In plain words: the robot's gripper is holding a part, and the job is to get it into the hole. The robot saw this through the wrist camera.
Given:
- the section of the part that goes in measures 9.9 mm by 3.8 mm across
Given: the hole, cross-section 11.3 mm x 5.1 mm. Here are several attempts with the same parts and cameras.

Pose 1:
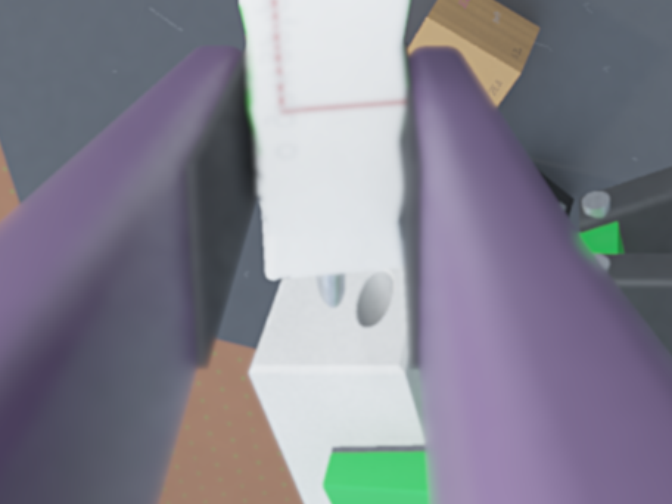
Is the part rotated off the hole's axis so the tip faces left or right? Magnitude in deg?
left, 11°

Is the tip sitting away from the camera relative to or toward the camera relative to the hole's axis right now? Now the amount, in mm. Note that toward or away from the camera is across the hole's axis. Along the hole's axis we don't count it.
toward, 10 mm

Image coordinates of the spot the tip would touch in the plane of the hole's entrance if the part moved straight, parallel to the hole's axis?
(357, 359)

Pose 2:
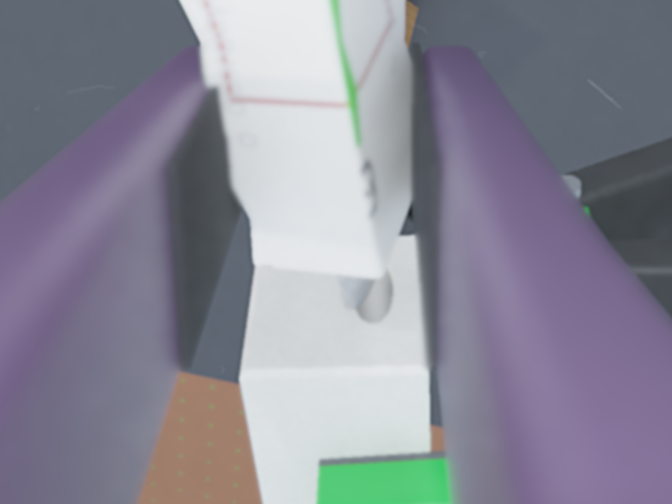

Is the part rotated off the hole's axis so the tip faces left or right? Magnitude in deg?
right, 5°

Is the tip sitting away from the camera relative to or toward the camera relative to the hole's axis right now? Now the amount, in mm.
toward, 1 mm

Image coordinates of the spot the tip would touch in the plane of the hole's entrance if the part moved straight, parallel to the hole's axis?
(361, 293)

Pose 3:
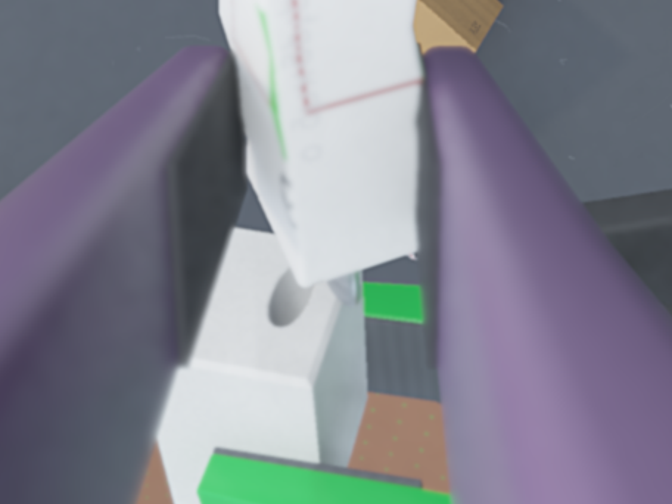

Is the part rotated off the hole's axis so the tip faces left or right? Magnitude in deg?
right, 2°

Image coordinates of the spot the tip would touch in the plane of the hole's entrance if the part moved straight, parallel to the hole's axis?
(341, 291)

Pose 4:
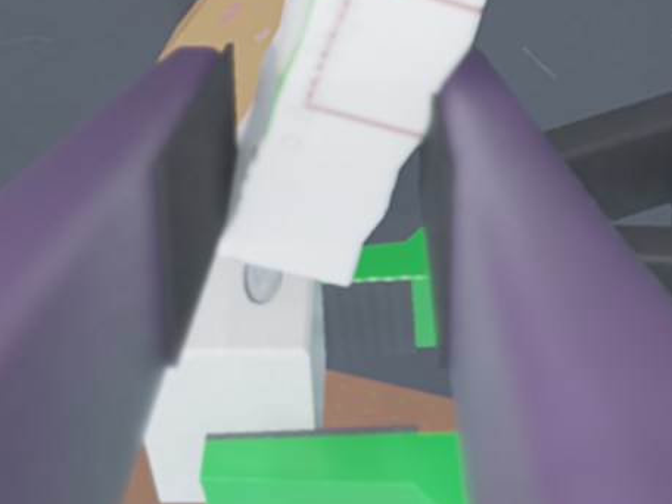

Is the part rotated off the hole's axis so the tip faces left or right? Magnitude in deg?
left, 19°

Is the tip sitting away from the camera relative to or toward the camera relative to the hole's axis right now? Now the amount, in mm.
toward, 2 mm

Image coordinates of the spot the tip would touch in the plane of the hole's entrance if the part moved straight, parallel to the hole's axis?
(263, 282)

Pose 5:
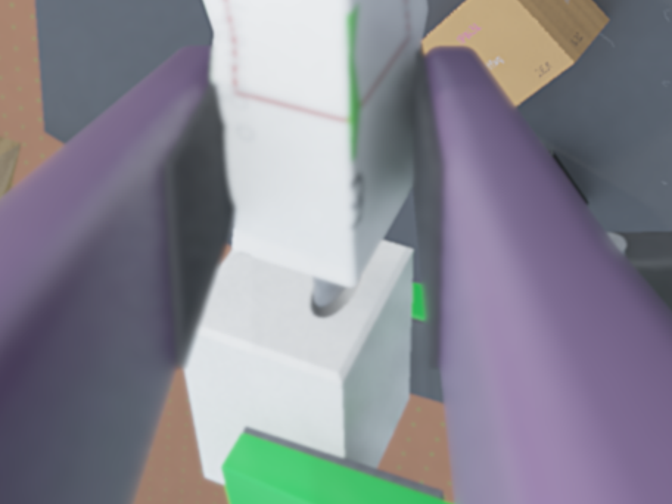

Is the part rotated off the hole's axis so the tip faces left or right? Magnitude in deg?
0°

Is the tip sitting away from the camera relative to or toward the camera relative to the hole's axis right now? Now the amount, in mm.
0 mm

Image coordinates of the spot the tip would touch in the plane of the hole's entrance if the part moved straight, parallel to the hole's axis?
(335, 285)

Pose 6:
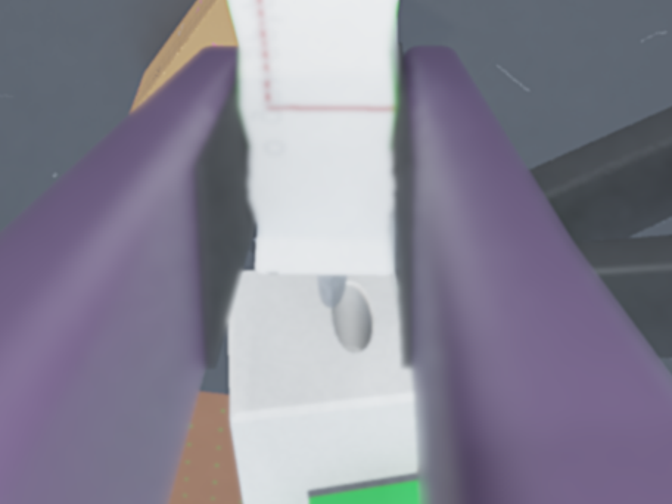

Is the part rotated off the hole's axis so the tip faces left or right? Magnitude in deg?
0°

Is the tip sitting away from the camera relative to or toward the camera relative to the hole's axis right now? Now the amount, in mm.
away, 3 mm

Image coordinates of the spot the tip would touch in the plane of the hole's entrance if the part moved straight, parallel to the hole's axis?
(333, 300)

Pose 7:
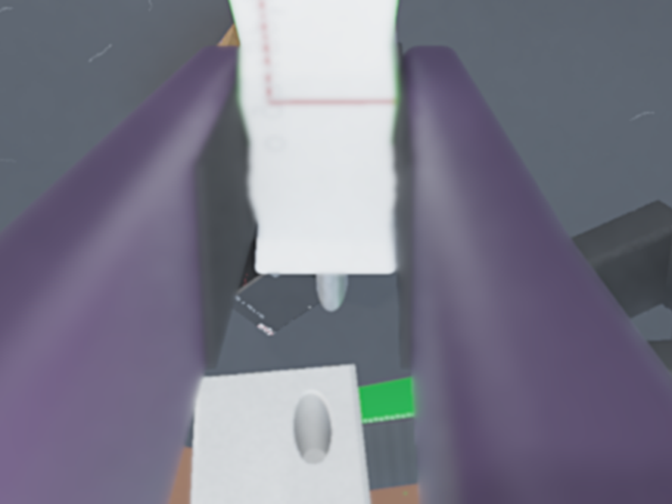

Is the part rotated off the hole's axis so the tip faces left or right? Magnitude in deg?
0°

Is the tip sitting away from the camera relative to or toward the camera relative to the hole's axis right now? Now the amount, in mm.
away, 6 mm

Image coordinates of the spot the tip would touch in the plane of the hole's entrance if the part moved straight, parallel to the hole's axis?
(336, 385)

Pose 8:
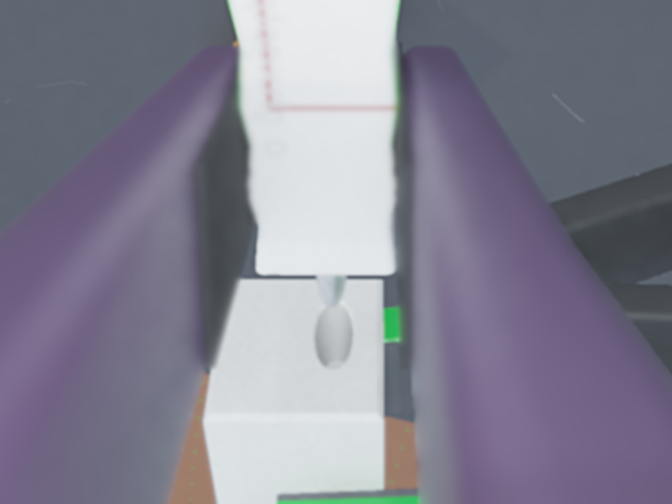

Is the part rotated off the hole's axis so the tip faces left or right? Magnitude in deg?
0°

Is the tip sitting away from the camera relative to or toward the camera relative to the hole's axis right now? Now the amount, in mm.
0 mm

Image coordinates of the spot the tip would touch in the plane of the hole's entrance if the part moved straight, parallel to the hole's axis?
(334, 333)
